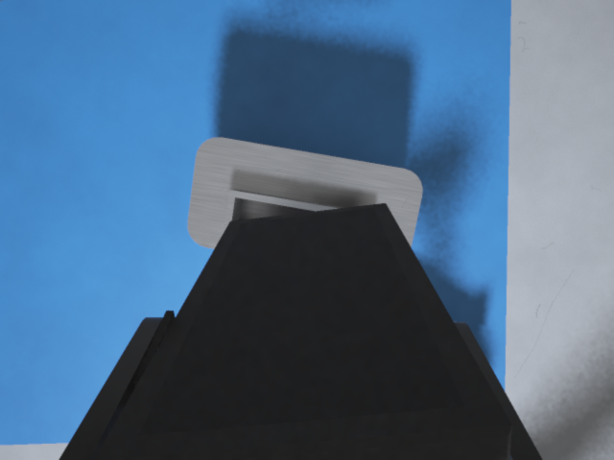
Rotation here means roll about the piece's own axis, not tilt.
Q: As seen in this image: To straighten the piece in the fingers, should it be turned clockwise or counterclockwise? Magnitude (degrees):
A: Clockwise, 8°

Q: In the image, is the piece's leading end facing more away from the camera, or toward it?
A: Away

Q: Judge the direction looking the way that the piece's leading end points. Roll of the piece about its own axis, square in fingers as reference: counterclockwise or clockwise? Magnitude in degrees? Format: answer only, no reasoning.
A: Counterclockwise, 8°

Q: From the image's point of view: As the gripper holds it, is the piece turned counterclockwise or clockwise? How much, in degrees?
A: Counterclockwise, 8°

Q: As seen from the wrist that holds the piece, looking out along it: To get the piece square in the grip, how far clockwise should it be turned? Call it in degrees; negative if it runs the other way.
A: 8
